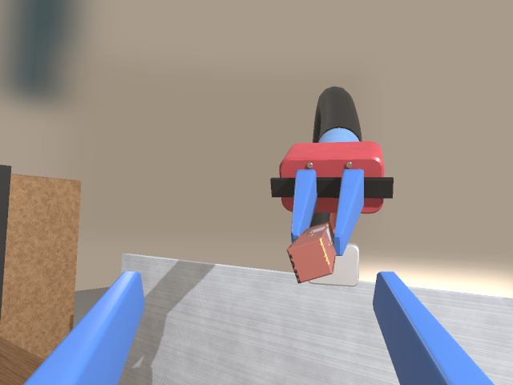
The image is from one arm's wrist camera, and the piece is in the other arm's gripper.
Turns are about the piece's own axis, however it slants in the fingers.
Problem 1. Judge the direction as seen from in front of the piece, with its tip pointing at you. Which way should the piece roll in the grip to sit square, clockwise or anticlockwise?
Clockwise

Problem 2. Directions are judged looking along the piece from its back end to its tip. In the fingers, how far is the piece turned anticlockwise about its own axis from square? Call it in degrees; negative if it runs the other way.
-19

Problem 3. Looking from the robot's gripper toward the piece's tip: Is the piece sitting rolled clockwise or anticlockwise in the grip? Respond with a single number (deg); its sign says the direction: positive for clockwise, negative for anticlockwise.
19
